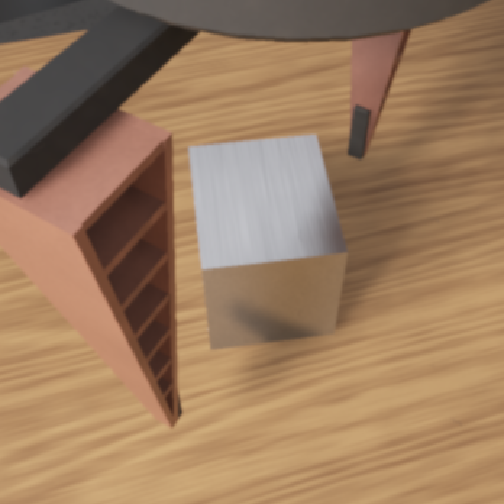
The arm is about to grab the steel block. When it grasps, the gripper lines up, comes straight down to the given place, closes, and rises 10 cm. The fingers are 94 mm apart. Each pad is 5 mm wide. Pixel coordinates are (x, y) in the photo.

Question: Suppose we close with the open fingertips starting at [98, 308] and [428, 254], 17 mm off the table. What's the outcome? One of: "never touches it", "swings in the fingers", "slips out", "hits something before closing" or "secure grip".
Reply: secure grip
